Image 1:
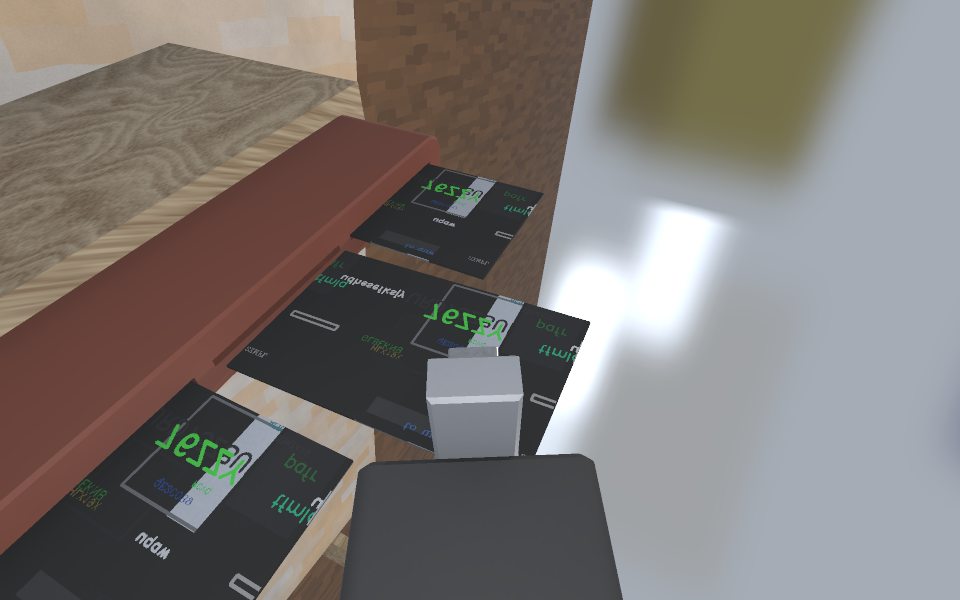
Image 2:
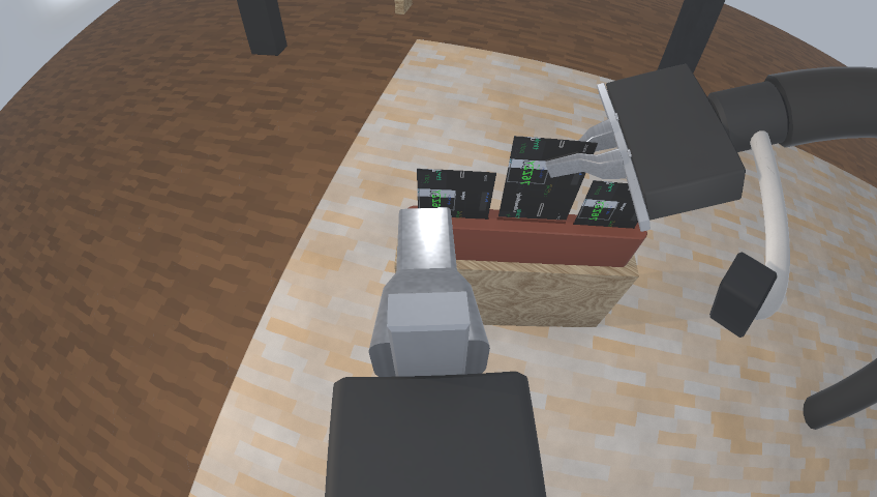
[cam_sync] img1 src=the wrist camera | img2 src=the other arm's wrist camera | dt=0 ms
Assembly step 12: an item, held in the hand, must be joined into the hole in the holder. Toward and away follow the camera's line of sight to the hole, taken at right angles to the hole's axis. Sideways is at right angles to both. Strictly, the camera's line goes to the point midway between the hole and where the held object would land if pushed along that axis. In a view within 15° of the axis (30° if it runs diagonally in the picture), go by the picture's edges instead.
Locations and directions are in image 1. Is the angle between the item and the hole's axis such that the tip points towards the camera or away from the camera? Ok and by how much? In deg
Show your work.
Tip at (292, 302)
50 mm back along its center line: (435, 351)
If it were straight, that would be at (434, 357)
The difference has a component of 1.1 px towards the camera
At about 1.32 px/mm, that's 1.1 / 1.32 = 0.8 mm
Its rear end leans asin(0.8 / 50) = 1° that way, so its tip points away from the camera
Final answer: away, 1°

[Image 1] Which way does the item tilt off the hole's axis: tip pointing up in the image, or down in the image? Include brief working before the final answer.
Tip at (292, 302)
50 mm back along its center line: (435, 351)
If it were straight, that would be at (434, 357)
The difference has a component of 6.1 px up in the image
At about 3.66 px/mm, that's 6.1 / 3.66 = 1.7 mm
Its rear end leans asin(1.7 / 50) = 2° that way, so its tip points down in the image
Final answer: down

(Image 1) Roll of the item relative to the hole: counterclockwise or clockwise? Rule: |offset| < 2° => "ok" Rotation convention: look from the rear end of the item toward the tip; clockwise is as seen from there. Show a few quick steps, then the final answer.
Across its tip, its midline runs from (230, 362) to (342, 253)
Matched to the hole, that would run from (230, 362) to (342, 253)
So it's rolled about 0°
Final answer: ok

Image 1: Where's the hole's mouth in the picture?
(284, 299)

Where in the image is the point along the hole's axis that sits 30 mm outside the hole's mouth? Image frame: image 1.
(364, 330)

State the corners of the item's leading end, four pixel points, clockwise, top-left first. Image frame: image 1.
(229, 361), (342, 252), (342, 254), (230, 363)

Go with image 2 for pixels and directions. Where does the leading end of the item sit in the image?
(532, 218)

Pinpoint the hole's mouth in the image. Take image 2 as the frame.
(531, 220)

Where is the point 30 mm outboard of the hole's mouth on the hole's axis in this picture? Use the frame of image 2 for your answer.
(539, 196)

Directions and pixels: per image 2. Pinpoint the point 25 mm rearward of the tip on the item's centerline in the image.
(538, 198)

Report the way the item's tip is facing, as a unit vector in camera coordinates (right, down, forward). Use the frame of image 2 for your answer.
[0.00, 0.51, 0.86]

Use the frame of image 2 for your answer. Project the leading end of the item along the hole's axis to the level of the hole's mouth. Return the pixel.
(531, 220)

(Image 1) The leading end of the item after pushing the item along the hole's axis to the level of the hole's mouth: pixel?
(283, 299)

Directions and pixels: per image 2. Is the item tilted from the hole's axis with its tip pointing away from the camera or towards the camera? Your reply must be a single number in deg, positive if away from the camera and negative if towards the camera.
2

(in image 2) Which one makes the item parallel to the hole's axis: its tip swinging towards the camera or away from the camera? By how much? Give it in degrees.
towards, 2°
